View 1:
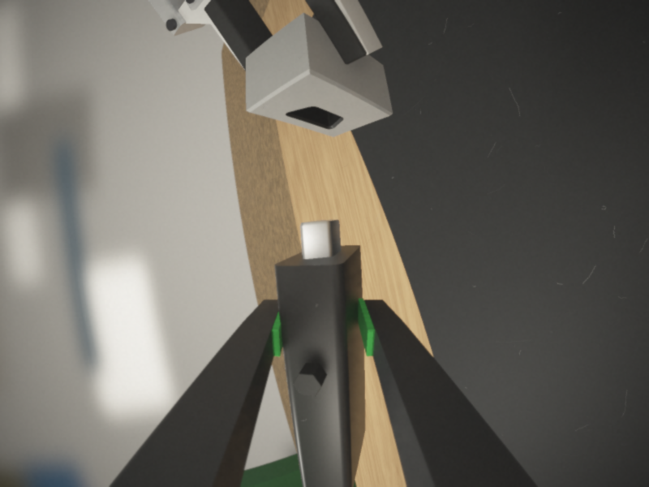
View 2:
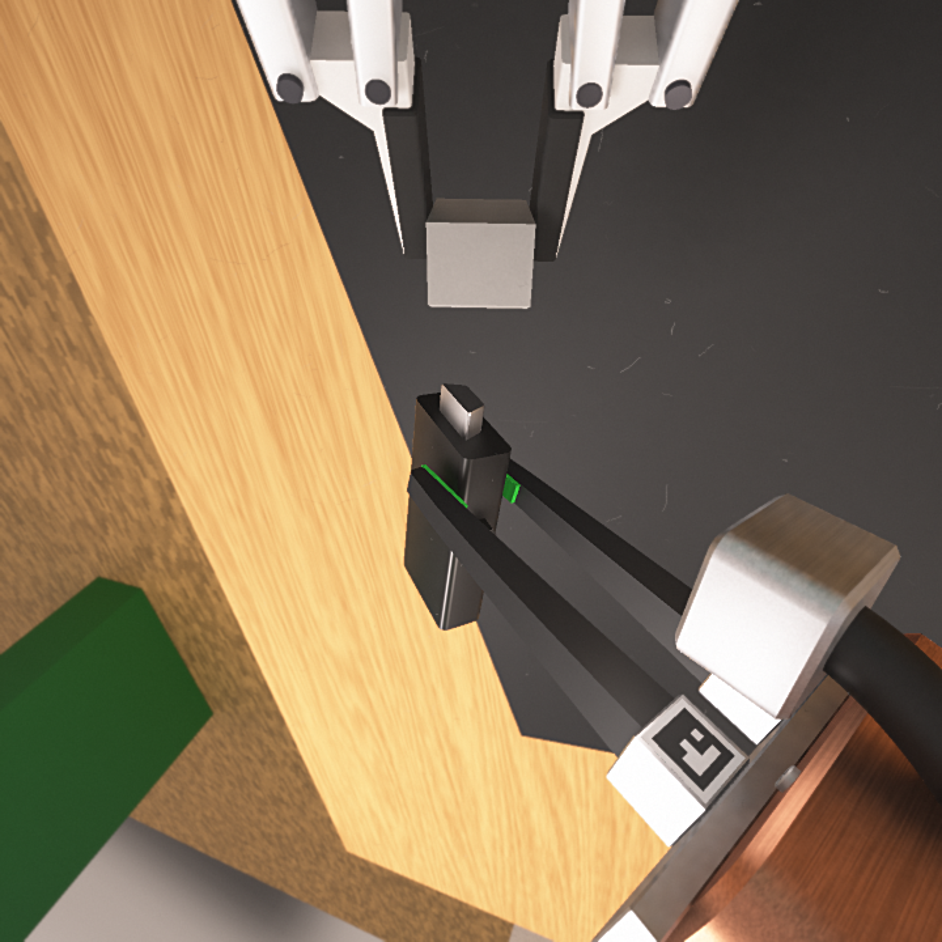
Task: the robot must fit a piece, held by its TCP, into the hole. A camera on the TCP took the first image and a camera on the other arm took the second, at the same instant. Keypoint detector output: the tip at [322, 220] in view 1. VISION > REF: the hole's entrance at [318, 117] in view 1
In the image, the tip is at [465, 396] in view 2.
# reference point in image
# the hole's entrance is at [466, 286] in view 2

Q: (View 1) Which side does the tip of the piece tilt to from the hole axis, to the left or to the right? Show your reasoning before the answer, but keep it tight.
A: Tip at [322, 220]
50 mm back along its center line: [333, 391]
If it were straight, that would be at [339, 401]
The difference has a component of 6.0 px to the left
At about 3.49 px/mm, that's 6.0 / 3.49 = 1.7 mm
Its tail end leans asin(1.7 / 50) = 2° that way, so its tip points to the right
=> Right
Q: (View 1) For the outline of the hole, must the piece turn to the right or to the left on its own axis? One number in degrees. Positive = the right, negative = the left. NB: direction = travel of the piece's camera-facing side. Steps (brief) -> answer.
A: Across its tip, its midline runs from [310, 221] to [335, 219]
Matched to the hole, that would run from [313, 221] to [332, 220]
So it's rolled about 28° to the right
=> -28
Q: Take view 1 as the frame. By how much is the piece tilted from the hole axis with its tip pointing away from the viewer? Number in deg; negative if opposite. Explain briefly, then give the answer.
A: Tip at [322, 220]
50 mm back along its center line: [333, 391]
If it were straight, that would be at [339, 401]
The difference has a component of 9.6 px away from the viewer
At about 1.52 px/mm, that's 9.6 / 1.52 = 6.3 mm
Its tail end leans asin(6.3 / 50) = 7° that way, so its tip points toward the viewer
=> -7
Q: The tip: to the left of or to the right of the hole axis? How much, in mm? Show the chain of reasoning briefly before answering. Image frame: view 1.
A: Tip at [322, 220], hole at [318, 117]
Gap along the axis ≈ 29.7 mm
Pushed straight in, it lands at [312, 115]
Its miss has a component of 6.4 px to the left
Scale that way ≈ 3.57 px/mm
Offset = 6.4 / 3.57 = 1.8 mm
=> 1.8 mm left
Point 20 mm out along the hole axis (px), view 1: [325, 184]
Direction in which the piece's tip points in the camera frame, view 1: [-0.06, -0.99, -0.08]
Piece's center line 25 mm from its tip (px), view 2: [455, 468]
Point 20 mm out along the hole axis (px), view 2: [465, 359]
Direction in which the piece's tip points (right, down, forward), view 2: [0.12, -0.80, -0.58]
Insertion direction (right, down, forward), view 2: [0.01, -0.85, -0.53]
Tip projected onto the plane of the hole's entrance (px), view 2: [466, 289]
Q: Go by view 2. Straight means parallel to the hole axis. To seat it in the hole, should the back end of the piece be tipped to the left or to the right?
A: right
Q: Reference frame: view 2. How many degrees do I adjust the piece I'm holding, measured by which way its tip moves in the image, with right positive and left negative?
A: -6°
